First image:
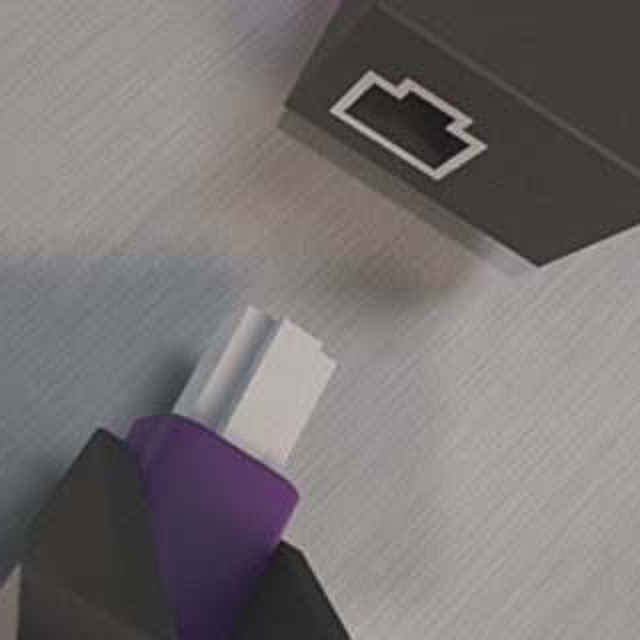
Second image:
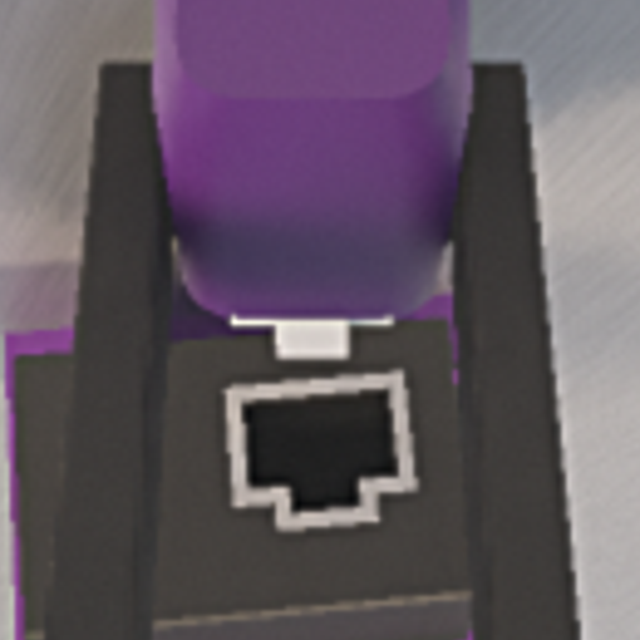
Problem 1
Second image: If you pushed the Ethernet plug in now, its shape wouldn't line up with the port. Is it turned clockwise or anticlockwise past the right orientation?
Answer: It's turned clockwise past it.

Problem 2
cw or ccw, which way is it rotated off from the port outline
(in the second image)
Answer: cw

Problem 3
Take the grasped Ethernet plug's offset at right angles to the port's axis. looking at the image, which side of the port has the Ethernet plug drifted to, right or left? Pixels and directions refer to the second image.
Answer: left

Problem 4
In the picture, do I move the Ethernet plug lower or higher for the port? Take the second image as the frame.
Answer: Move it lower in the picture.
